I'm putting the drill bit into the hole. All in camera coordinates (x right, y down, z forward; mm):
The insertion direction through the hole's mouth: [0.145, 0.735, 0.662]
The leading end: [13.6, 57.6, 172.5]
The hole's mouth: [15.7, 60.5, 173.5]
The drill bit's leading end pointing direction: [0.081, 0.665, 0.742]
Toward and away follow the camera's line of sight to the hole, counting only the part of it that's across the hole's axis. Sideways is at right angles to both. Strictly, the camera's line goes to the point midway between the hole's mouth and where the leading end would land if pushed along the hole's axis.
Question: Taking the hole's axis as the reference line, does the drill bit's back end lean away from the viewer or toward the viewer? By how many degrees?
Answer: Toward, 6.4 degrees
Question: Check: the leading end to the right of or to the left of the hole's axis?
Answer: Left
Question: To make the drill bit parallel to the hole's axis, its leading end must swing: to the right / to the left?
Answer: Right
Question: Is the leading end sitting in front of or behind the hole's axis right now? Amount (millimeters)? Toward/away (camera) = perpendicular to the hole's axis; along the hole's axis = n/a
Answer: Behind, 1 mm
